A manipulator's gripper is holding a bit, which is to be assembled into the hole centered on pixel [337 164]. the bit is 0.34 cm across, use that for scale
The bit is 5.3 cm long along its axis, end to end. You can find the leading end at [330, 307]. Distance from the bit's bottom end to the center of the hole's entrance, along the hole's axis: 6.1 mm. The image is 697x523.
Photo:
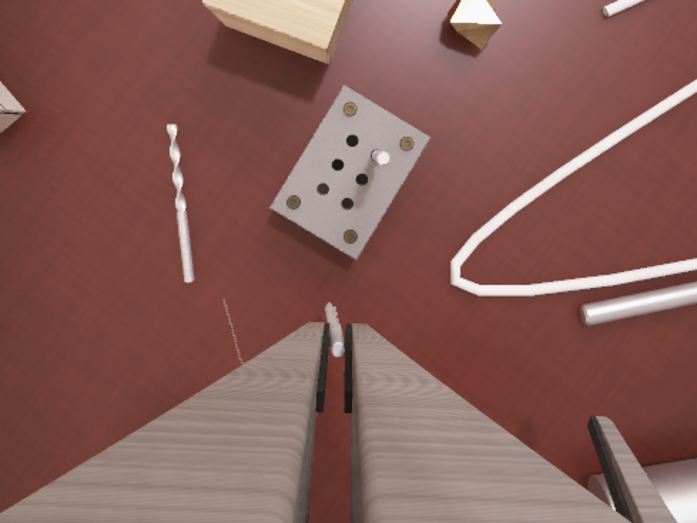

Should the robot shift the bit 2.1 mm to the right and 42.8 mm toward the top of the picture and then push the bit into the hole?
Not yet. Swing the bit's tail end 3° to the left and 4° toward the bottom of the picture, pivoting on its leading end. Then make that move, and push it straight in.
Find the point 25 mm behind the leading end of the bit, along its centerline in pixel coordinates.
[333, 324]
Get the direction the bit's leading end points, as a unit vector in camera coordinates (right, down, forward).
[-0.07, 0.06, 1.00]
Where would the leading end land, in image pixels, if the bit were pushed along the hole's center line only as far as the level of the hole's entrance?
[331, 302]
